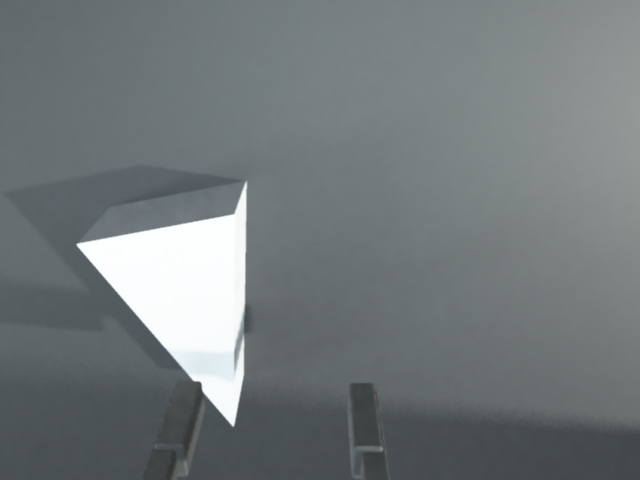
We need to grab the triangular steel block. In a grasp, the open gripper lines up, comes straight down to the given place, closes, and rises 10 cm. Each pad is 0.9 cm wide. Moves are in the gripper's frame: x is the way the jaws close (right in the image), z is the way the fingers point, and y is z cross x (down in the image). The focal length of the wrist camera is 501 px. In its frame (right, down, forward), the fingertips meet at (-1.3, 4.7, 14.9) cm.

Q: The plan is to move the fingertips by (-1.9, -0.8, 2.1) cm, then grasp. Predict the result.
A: It's held firmly, and lifts cleanly.

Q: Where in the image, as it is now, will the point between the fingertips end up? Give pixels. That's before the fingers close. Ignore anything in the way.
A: (222, 330)

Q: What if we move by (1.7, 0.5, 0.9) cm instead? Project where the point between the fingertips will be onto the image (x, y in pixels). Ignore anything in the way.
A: (332, 388)

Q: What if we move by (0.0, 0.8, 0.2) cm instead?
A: (277, 410)
